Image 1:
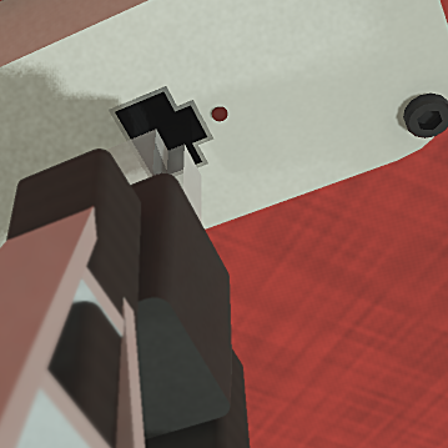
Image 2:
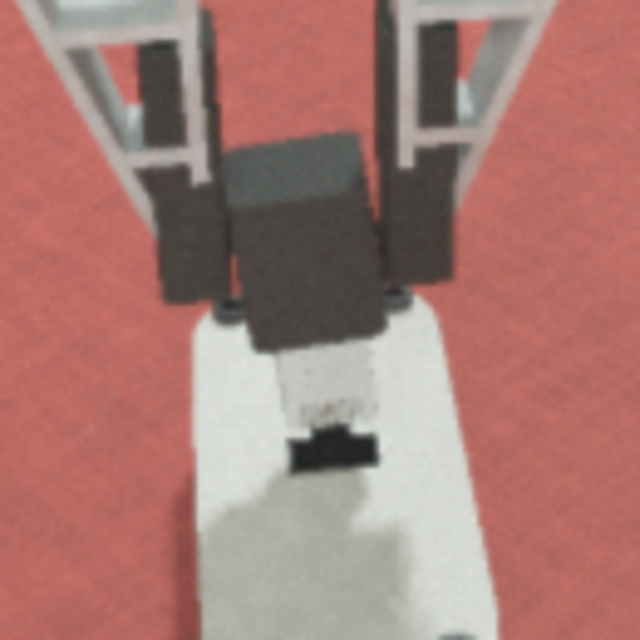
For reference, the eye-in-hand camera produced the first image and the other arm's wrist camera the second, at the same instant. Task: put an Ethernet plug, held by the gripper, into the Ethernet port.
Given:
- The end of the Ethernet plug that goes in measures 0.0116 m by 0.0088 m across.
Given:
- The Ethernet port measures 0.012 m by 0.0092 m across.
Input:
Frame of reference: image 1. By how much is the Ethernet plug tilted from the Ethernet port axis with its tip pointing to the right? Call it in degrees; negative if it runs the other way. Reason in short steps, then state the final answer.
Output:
Tip at [152, 175]
30 mm back along its center line: [138, 335]
If it were straight, that would be at [149, 352]
The difference has a component of 11.0 px to the left
At about 10.09 px/mm, that's 11.0 / 10.09 = 1.1 mm
Its rear end leans asin(1.1 / 30) = 2° that way, so its tip points to the right
Answer: 2
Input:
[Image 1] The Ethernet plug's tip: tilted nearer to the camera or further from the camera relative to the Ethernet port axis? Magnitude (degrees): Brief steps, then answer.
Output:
If it were straight, the Ethernet plug would be seen about 36° from end-on
It's seen about 32° from end-on
Its rear end leans 36 - 32 = 4° nearer to the camera, so its tip points further from the camera
Answer: further, 4 degrees
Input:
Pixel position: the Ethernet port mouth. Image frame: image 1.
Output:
[159, 137]
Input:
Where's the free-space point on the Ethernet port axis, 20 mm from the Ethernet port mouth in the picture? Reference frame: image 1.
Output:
[158, 235]
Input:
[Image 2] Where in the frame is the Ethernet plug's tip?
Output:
[331, 409]
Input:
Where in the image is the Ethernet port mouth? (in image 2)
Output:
[333, 452]
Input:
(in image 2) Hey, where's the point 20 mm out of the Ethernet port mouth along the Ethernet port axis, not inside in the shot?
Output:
[327, 328]
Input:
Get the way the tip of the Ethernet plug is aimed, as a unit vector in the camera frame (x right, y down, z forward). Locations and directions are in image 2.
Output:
[0.01, 0.71, 0.71]
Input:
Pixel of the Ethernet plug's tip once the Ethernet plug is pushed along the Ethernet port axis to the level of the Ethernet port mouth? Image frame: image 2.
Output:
[334, 457]
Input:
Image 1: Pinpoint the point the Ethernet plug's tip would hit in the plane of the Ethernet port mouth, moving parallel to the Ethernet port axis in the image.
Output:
[153, 139]
